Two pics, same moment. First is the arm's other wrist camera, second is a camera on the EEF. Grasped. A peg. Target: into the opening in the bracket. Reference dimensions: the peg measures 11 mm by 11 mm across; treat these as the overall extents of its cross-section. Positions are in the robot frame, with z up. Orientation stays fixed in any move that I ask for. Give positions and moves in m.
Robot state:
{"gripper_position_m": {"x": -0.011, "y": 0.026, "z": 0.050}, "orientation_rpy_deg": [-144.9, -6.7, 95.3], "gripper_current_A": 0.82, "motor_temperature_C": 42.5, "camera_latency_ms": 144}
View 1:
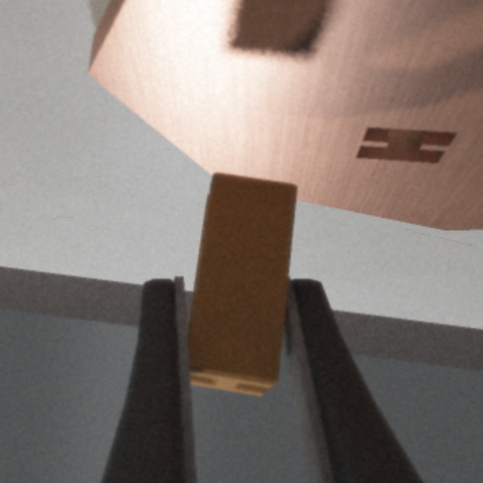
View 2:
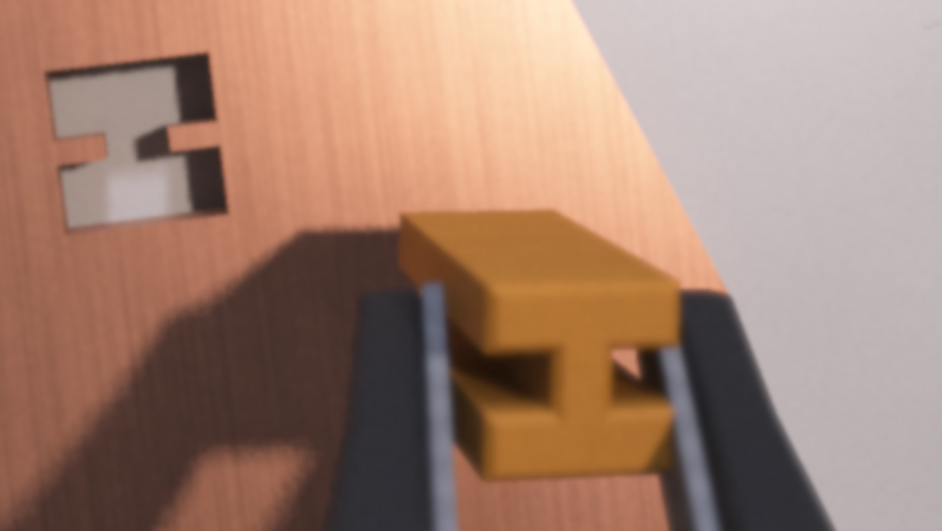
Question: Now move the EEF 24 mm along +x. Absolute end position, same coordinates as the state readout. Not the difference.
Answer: {"x": 0.013, "y": 0.026, "z": 0.050}
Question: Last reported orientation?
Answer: [-144.9, -6.7, 95.3]
